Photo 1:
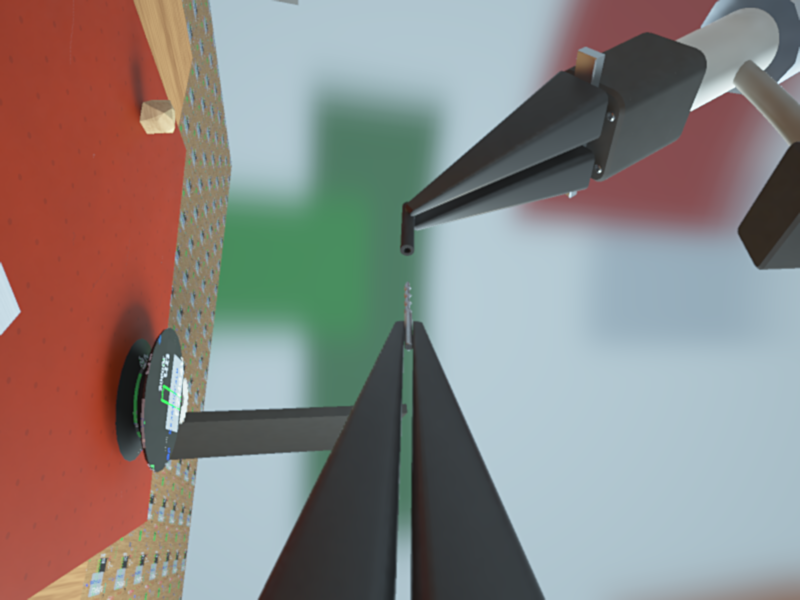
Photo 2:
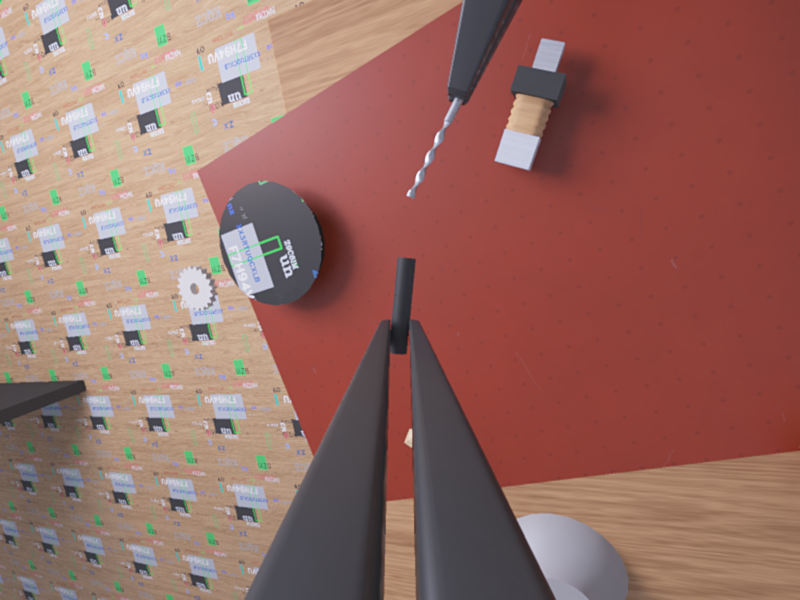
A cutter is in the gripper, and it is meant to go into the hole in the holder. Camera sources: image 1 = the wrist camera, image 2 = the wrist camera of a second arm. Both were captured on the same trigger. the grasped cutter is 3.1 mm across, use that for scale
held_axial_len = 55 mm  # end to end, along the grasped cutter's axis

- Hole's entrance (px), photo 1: (407, 250)
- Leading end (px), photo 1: (407, 284)
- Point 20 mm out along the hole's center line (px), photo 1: (406, 278)
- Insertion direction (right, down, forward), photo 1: [0.03, -0.74, 0.67]
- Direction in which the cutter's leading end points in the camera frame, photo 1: [0.01, -0.44, 0.90]
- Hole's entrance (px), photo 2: (406, 258)
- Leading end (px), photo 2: (410, 197)
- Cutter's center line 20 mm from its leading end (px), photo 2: (434, 148)
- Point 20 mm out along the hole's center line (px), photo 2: (411, 206)
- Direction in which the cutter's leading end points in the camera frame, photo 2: [-0.45, 0.88, 0.14]
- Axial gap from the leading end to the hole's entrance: 23.2 mm
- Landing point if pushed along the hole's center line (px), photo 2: (404, 257)
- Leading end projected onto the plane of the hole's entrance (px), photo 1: (408, 251)
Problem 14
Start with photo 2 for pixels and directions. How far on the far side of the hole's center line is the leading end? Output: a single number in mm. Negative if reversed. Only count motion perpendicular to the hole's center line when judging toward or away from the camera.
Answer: -0.6
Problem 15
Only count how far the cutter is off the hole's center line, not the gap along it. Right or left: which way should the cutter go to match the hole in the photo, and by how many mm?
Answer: Right, 0.8 mm
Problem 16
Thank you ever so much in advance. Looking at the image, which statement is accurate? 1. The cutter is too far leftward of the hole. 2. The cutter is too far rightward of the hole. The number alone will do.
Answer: 1
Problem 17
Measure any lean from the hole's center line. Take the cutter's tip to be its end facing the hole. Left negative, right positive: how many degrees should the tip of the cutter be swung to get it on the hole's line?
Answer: 22°
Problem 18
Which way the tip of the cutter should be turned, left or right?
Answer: It should be turned to the right.
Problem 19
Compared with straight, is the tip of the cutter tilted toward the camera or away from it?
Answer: The tip is tilted 5° away from the camera.
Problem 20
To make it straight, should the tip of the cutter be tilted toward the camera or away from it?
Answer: The tip should be tilted 5° toward the camera.
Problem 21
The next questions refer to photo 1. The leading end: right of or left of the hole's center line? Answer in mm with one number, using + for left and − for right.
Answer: -0.7
